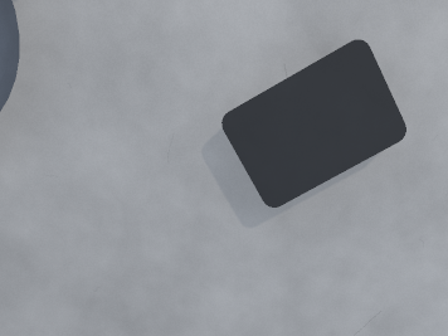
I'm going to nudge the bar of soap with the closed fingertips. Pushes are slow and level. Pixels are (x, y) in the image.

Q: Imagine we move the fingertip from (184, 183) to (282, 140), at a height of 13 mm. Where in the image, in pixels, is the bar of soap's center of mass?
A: (314, 128)

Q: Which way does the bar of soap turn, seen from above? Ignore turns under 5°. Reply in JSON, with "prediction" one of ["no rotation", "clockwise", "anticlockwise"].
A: {"prediction": "no rotation"}
